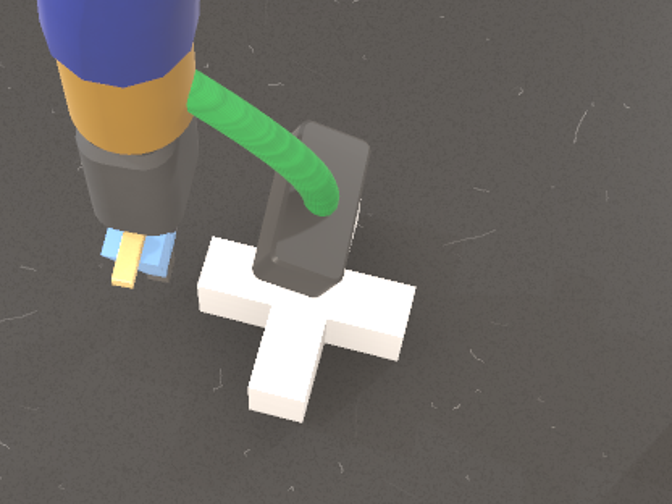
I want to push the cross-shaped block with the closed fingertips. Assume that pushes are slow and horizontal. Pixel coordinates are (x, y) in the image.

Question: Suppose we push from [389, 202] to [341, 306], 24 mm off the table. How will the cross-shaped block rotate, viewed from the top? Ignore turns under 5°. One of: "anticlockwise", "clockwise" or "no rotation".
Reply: clockwise
